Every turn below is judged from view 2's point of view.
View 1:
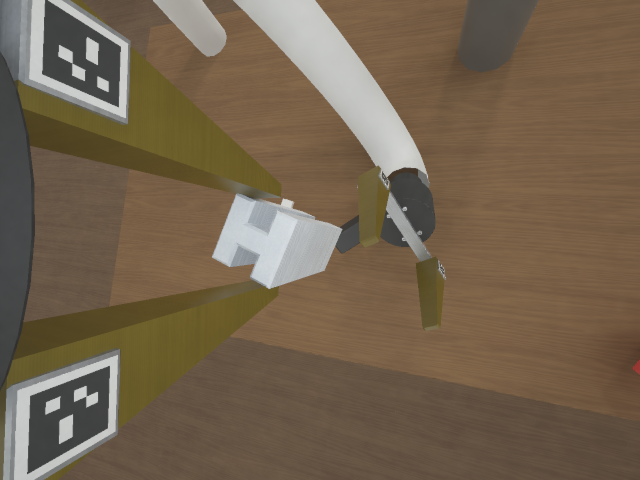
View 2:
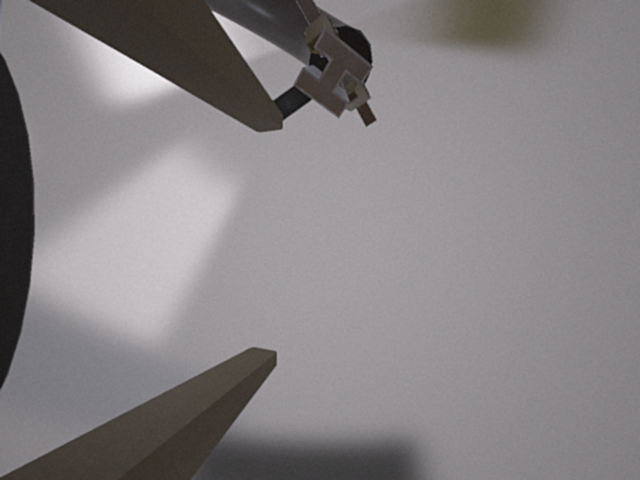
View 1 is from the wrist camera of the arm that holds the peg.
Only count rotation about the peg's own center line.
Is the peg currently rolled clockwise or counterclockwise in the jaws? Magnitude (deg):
Counterclockwise, 23 deg

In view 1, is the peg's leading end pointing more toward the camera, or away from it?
Away

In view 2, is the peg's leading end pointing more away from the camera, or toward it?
Toward
